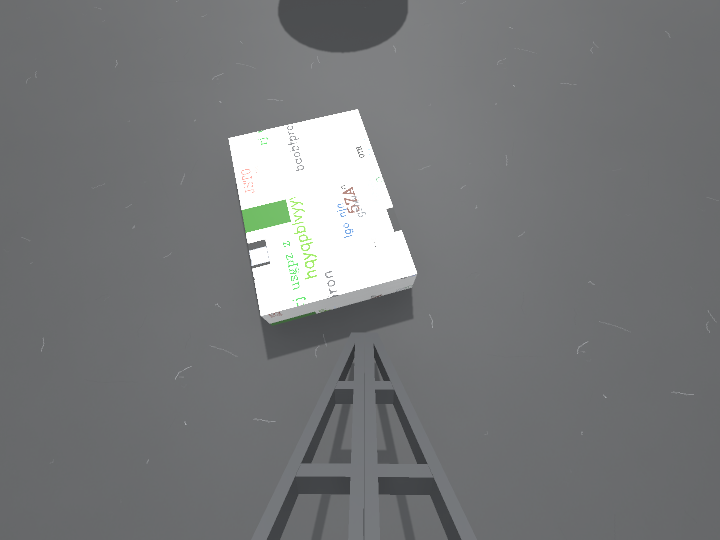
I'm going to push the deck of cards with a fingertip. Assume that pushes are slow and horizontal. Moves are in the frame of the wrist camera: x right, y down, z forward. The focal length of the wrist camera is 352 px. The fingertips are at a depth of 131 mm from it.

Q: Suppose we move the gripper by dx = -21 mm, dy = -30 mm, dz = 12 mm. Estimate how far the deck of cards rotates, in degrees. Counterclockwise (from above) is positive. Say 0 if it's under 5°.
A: -12

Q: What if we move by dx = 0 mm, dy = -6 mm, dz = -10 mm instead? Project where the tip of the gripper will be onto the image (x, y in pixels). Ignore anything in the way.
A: [364, 327]

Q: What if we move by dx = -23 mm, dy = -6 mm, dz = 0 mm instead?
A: [302, 321]
